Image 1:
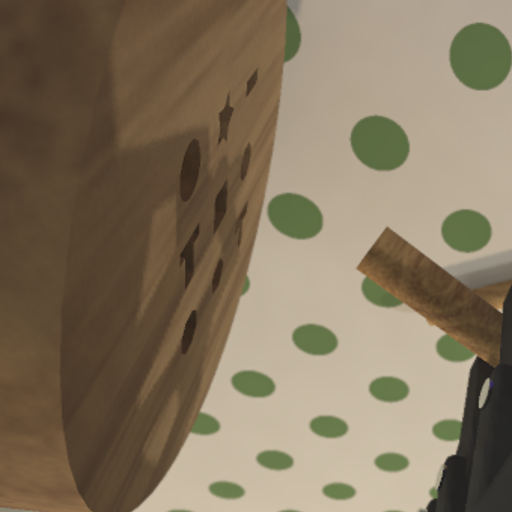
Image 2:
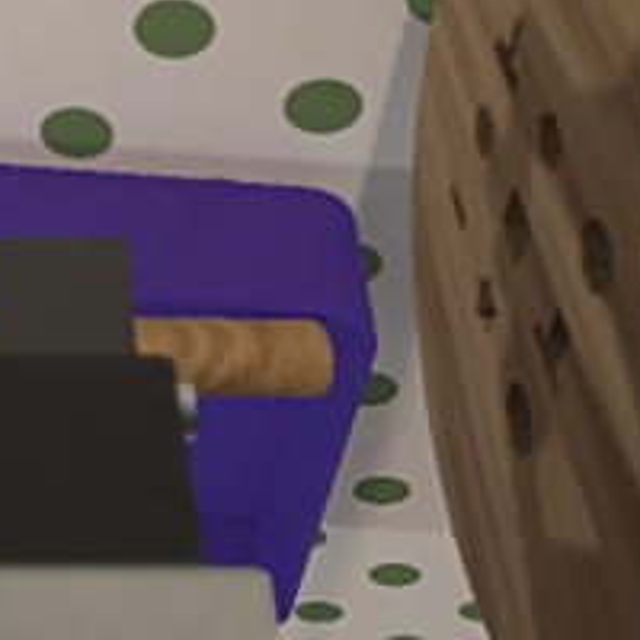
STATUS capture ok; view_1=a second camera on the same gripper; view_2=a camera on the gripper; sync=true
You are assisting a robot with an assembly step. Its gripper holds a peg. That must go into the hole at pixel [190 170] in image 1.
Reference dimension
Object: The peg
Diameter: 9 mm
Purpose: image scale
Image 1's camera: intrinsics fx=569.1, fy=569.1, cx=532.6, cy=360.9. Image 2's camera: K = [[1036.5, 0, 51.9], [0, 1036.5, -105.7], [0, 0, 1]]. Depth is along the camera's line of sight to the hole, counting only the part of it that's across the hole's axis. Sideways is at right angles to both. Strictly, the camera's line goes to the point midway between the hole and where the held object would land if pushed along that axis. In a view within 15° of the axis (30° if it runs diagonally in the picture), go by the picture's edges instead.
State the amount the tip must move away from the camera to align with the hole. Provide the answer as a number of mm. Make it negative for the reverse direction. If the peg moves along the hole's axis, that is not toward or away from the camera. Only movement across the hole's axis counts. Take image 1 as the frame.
-5.5
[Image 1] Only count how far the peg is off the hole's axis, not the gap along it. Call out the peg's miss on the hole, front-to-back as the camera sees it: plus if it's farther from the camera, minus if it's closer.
+5.5 mm
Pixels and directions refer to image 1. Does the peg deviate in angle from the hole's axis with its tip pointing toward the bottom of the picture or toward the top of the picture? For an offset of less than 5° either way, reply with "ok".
Up
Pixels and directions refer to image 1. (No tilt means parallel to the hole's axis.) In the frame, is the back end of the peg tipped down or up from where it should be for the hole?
down
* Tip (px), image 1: (371, 247)
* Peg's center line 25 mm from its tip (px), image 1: (487, 332)
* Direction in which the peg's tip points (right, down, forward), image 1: [-0.76, -0.56, -0.32]
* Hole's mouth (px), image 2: (518, 419)
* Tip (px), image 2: (313, 357)
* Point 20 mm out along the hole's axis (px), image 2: (361, 405)
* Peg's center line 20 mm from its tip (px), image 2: (173, 357)
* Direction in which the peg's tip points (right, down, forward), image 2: [0.95, 0.13, 0.29]
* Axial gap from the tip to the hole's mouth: 26.8 mm
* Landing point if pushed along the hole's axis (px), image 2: (525, 375)
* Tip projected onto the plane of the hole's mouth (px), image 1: (195, 197)
